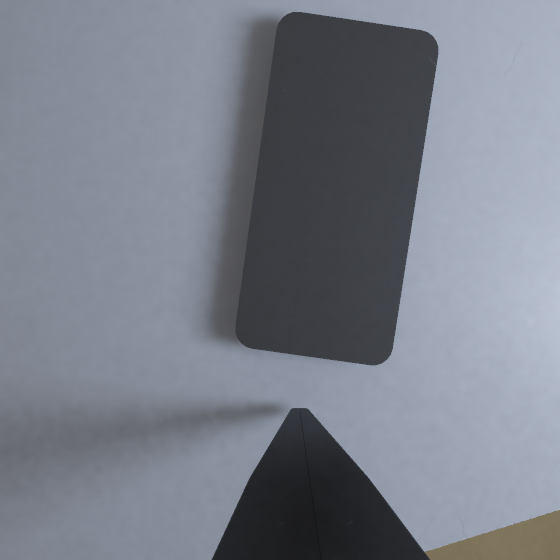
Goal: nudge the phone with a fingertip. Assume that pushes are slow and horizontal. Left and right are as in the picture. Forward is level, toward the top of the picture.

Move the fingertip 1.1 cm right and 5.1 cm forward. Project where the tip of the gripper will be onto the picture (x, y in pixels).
(323, 302)

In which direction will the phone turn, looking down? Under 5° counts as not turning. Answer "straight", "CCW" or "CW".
straight
